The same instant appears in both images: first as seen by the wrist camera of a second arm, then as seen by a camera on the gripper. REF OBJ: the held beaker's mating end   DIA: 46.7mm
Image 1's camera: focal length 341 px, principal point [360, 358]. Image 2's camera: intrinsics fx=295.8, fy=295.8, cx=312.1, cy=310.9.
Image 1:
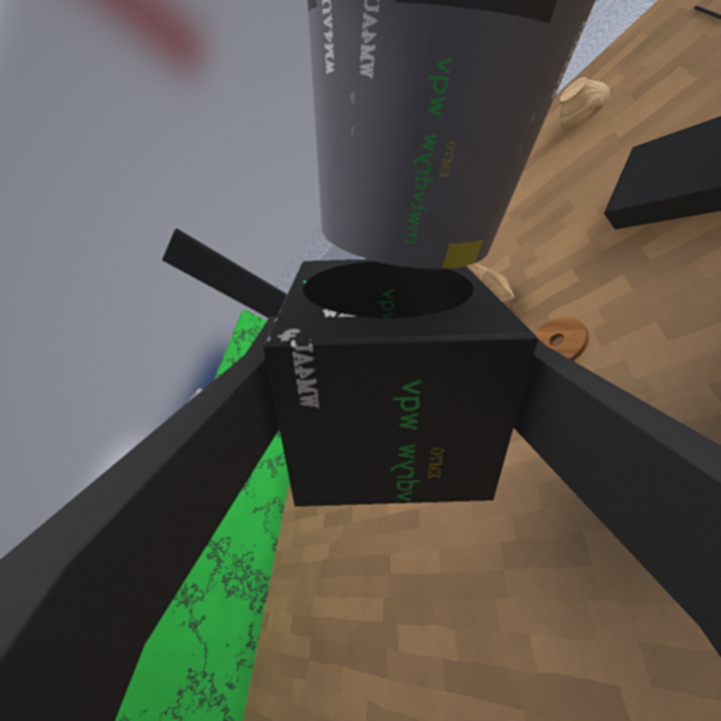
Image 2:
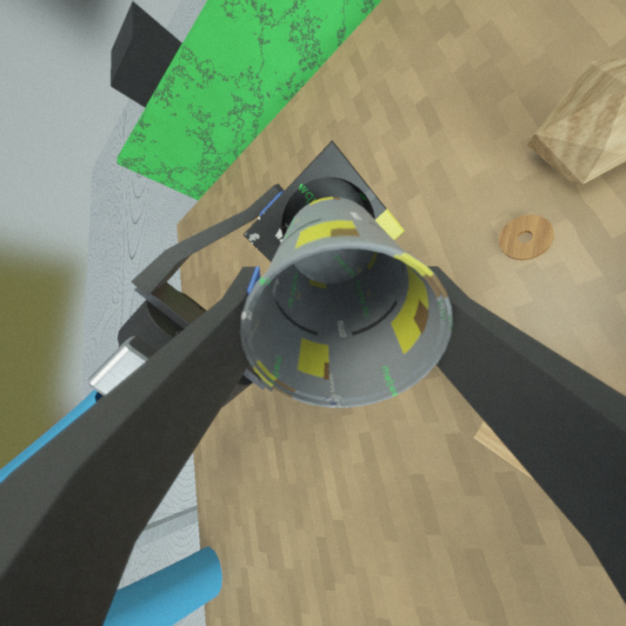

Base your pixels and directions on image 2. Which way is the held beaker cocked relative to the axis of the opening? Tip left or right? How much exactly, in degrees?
Right, 1 deg
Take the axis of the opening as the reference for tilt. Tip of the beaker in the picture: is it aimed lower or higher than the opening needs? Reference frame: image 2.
higher
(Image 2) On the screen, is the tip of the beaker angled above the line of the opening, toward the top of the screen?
Yes
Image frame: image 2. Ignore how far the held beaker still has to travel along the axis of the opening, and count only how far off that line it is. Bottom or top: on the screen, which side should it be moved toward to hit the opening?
top
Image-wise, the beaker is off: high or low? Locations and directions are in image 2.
Low
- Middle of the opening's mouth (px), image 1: [386, 283]
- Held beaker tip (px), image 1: [404, 233]
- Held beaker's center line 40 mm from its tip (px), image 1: [437, 40]
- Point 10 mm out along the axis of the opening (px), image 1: [387, 250]
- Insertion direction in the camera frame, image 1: [0.02, 0.86, 0.52]
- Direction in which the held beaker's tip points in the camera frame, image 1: [-0.09, 0.78, 0.62]
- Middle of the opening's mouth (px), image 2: [328, 228]
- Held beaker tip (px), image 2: [331, 244]
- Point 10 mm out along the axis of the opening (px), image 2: [329, 231]
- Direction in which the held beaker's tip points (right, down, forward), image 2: [0.00, -0.56, 0.83]
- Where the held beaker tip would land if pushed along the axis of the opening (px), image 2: [329, 238]
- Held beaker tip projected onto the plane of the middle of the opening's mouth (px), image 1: [402, 286]
